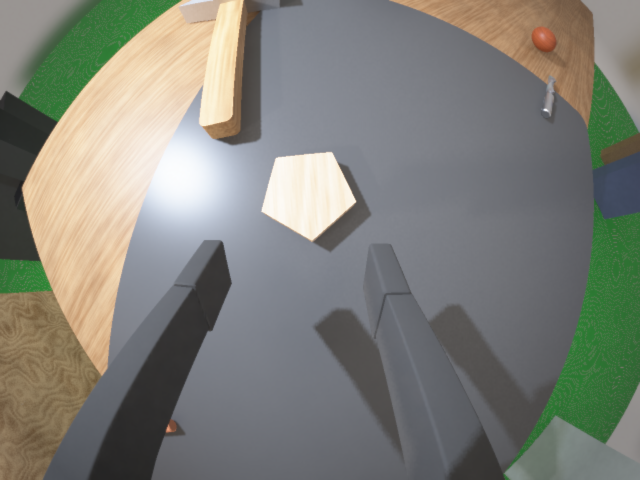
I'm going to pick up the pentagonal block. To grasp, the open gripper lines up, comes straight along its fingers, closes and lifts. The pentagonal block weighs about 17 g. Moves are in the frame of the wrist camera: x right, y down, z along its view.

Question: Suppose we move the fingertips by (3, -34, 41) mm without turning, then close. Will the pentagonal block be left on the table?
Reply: Yes.

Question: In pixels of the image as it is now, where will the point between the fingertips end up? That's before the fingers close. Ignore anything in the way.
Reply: (307, 200)

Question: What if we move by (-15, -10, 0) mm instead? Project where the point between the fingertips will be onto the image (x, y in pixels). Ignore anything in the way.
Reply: (261, 241)

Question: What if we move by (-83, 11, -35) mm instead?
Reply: (88, 293)

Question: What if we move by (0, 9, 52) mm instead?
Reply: (303, 271)

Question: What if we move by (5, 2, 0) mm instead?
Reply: (308, 270)

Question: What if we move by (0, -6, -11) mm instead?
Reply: (290, 252)

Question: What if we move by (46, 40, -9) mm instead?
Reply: (402, 357)

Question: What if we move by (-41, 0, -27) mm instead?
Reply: (174, 270)

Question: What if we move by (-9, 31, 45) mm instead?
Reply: (288, 307)
